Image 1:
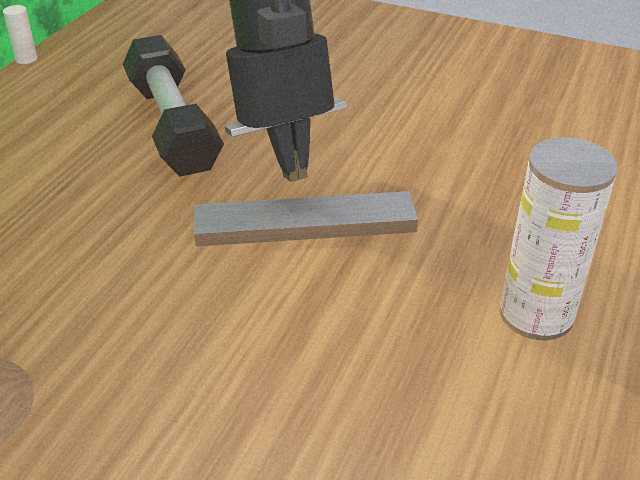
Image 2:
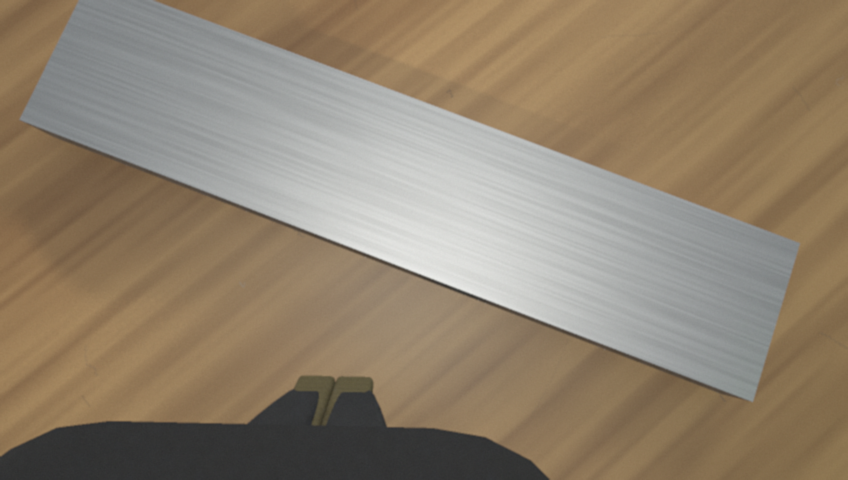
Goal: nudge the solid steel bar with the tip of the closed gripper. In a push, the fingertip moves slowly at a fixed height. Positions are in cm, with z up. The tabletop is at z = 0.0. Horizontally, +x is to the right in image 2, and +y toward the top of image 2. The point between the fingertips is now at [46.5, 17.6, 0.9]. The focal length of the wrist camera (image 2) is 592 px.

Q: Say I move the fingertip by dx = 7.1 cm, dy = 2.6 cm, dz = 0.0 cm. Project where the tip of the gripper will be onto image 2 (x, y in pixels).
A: [643, 297]

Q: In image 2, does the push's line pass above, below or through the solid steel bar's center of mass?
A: Below it

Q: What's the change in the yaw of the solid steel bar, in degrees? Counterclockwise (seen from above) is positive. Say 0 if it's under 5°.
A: 13

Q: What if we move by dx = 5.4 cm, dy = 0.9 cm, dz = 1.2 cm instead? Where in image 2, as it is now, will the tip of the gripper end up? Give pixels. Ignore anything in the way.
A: [590, 374]

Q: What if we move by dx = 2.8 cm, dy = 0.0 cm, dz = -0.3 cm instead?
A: [459, 409]
